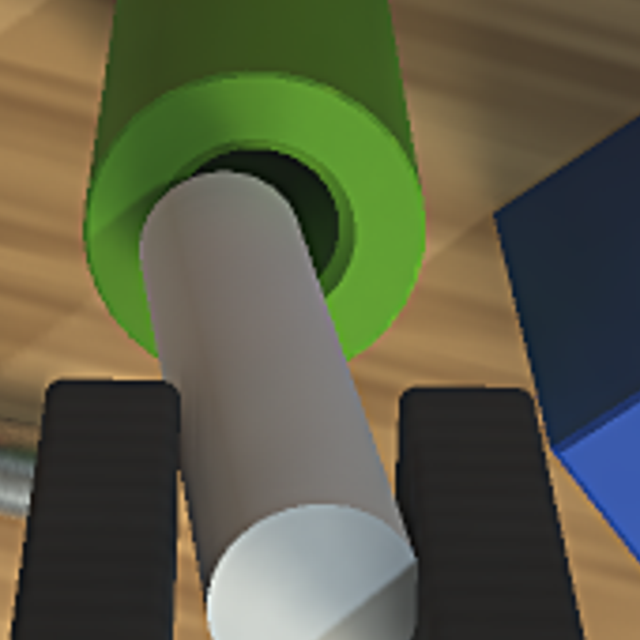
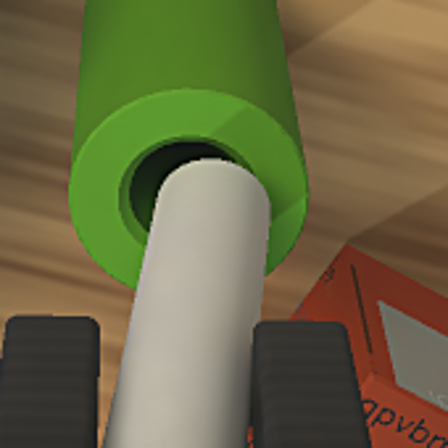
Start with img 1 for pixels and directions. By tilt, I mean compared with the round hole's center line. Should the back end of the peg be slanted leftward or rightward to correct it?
It should be slanted leftward.
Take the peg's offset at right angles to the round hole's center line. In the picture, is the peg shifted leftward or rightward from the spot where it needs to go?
It's shifted leftward.
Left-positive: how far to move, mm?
-2.8 mm
